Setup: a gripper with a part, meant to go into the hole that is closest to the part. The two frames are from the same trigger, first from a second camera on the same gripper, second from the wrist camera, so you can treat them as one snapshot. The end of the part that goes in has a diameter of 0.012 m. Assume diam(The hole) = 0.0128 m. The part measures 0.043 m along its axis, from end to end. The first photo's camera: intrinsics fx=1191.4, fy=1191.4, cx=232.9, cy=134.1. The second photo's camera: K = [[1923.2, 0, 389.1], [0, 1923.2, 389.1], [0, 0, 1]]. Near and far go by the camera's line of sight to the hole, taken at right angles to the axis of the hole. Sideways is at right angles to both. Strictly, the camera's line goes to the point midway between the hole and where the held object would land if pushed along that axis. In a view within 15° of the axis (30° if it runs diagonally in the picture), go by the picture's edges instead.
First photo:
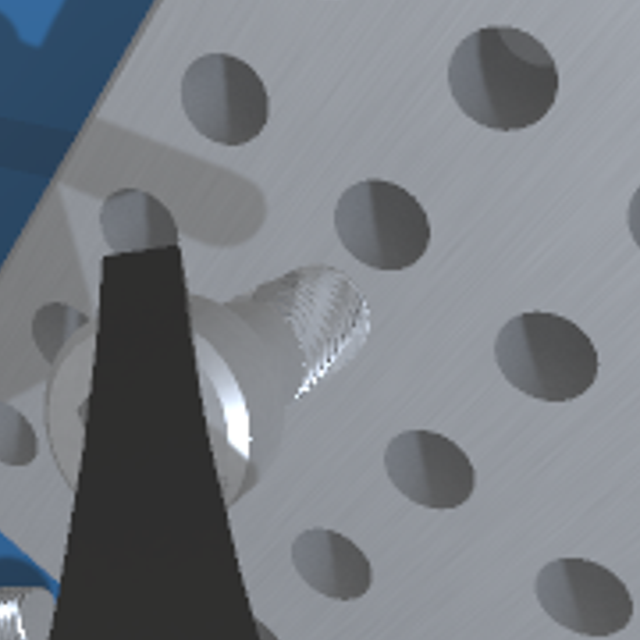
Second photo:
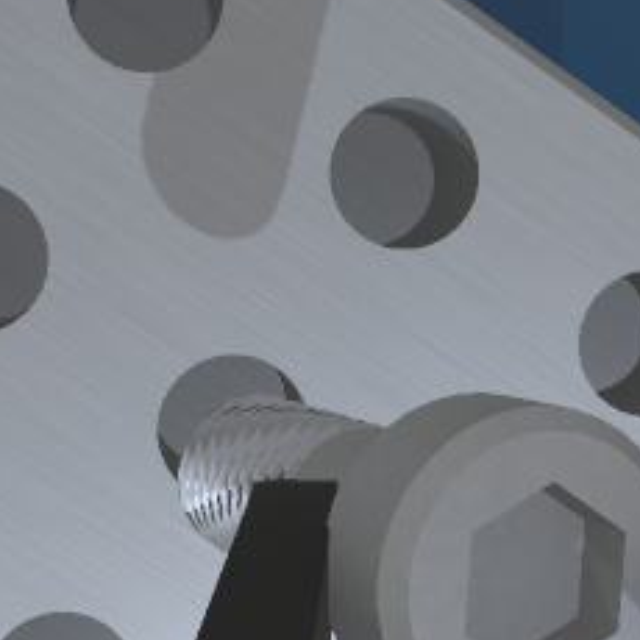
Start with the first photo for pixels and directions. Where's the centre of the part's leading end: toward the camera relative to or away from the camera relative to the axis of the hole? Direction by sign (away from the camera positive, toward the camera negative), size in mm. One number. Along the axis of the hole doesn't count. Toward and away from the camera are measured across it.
-0.4

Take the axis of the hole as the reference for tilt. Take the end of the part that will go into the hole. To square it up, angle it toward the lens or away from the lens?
Toward the lens

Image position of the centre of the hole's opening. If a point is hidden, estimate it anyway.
(381, 225)

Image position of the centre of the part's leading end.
(320, 315)

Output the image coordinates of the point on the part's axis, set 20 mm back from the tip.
(250, 358)

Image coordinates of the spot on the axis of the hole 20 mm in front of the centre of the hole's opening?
(324, 300)

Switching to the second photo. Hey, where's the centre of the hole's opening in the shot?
(233, 430)

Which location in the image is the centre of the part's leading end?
(251, 475)

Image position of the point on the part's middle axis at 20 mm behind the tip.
(365, 517)

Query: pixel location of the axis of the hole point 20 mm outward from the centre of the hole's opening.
(248, 459)

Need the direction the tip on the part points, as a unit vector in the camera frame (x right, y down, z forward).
[-0.43, -0.09, 0.90]

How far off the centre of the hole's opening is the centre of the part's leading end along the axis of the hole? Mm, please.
23.2 mm

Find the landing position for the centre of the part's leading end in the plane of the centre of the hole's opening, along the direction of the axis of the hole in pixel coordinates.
(233, 438)

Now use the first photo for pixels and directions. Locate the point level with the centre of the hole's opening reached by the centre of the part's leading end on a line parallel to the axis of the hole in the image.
(386, 226)
